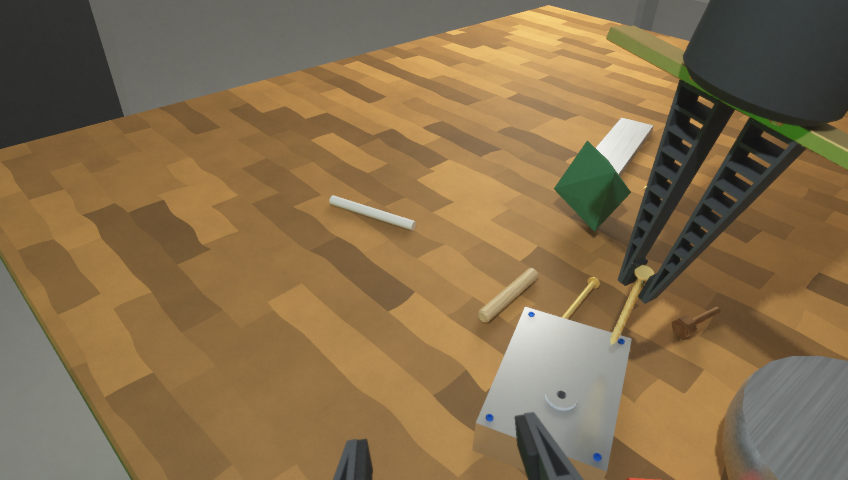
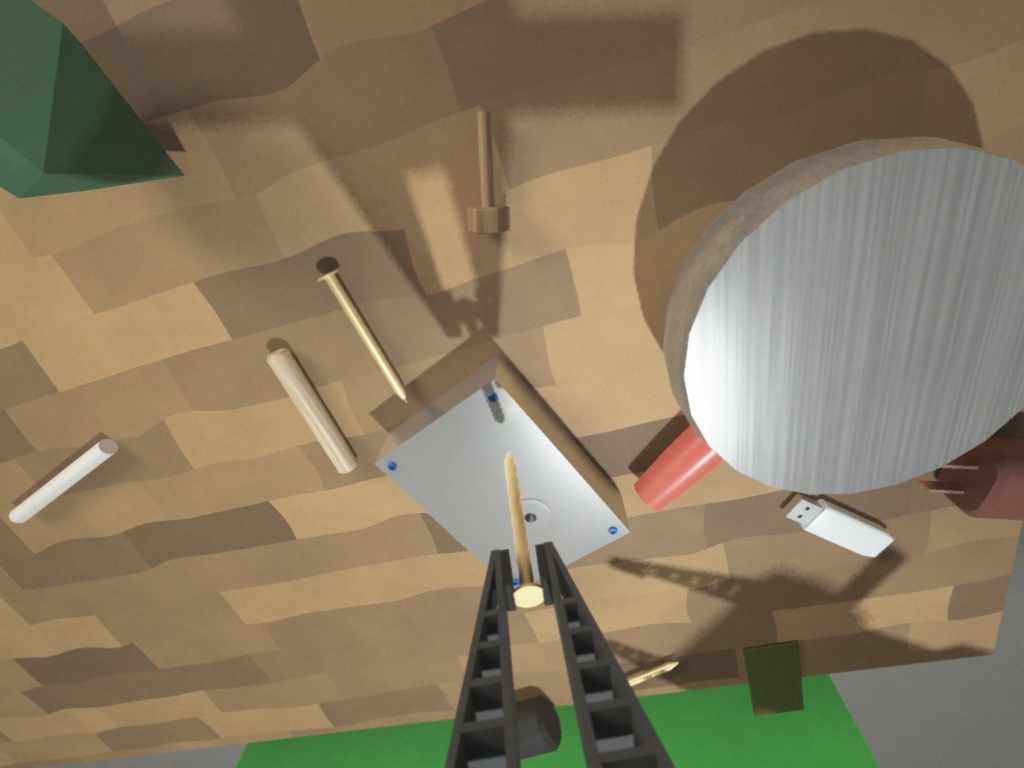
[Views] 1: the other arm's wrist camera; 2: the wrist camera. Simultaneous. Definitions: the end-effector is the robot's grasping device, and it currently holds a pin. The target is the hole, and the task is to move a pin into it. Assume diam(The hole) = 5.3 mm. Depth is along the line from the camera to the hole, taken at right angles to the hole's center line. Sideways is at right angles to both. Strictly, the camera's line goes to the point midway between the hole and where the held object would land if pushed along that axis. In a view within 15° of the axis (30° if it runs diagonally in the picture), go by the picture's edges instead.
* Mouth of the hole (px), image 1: [561, 394]
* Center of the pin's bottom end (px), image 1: [611, 344]
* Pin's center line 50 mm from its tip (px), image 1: [637, 287]
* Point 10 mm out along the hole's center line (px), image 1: [564, 382]
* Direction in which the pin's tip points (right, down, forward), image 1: [-0.03, 0.70, 0.71]
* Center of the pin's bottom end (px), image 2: [508, 452]
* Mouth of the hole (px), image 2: [530, 517]
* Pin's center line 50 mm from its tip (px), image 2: [523, 561]
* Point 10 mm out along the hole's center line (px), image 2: [530, 534]
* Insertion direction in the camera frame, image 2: [0.05, -0.45, 0.89]
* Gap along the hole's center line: 9.8 mm
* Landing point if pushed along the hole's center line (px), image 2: [509, 437]
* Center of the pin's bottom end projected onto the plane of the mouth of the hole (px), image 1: [607, 356]

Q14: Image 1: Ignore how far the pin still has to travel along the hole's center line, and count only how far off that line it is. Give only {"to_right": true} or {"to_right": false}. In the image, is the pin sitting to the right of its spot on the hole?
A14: {"to_right": true}

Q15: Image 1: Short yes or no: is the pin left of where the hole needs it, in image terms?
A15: No

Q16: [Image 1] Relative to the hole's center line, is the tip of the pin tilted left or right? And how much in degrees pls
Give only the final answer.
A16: Left, 4 degrees

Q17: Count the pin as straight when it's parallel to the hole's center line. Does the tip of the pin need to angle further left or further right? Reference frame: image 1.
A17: Further right

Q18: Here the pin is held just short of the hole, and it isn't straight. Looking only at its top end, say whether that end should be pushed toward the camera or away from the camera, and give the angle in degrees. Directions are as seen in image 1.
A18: Away from the camera, 9°

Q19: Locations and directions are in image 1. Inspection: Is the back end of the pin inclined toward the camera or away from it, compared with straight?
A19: The back end is inclined 9° toward the camera.

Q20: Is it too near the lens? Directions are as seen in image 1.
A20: No

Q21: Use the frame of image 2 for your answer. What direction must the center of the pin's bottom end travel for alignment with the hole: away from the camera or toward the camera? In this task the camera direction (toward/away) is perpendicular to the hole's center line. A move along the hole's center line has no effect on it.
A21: Away
